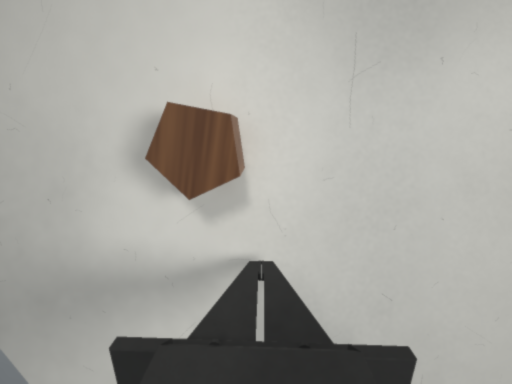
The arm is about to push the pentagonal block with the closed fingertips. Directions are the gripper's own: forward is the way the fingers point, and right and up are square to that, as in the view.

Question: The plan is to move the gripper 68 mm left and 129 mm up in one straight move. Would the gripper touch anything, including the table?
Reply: Yes.

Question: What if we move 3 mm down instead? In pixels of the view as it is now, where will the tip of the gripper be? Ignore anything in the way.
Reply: (261, 267)

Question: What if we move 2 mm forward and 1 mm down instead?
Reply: (261, 263)

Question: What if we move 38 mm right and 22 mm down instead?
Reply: (312, 290)

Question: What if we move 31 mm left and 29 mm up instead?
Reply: (217, 226)

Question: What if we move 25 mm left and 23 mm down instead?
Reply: (228, 290)
